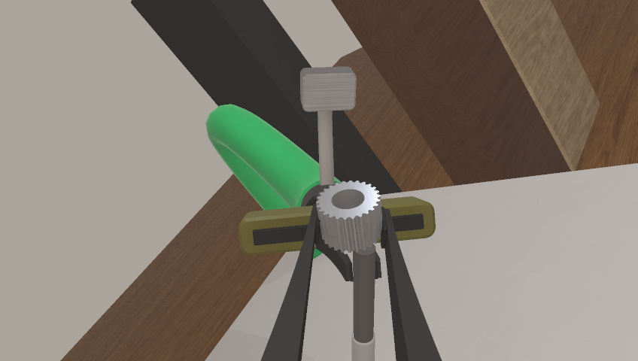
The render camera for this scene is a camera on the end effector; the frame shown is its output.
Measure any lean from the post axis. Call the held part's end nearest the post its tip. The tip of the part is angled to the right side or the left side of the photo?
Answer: It is angled to the right side.
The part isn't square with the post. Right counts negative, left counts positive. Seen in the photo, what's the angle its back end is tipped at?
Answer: 6°
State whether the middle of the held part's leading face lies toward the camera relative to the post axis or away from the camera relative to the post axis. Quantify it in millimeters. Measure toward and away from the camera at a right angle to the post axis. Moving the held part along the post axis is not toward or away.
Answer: 10.8 mm toward
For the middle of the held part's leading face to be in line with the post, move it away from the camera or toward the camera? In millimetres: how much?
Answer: 10.8 mm away
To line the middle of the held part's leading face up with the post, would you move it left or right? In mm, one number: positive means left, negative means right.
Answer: -5.5
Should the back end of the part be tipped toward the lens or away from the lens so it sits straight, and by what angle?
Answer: Away from the lens, 5°
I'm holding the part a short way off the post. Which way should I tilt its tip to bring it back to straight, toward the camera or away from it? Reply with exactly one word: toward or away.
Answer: toward
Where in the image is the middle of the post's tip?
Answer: (364, 247)
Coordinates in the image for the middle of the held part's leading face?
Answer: (352, 231)
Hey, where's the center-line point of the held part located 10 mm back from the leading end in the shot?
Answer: (349, 213)
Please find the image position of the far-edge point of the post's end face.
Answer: (364, 240)
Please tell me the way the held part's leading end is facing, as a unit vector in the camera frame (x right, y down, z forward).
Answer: [0.14, 0.82, 0.55]
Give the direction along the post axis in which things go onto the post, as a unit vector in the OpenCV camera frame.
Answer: [0.04, 0.87, 0.49]
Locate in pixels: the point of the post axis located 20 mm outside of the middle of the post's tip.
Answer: (364, 212)
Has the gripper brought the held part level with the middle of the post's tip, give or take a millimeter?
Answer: no
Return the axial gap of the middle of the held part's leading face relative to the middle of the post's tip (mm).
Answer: 17.3
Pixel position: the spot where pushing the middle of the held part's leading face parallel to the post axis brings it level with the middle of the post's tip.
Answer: (352, 262)
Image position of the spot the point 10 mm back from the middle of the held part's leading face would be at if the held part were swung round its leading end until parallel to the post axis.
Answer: (352, 212)
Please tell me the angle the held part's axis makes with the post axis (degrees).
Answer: 7
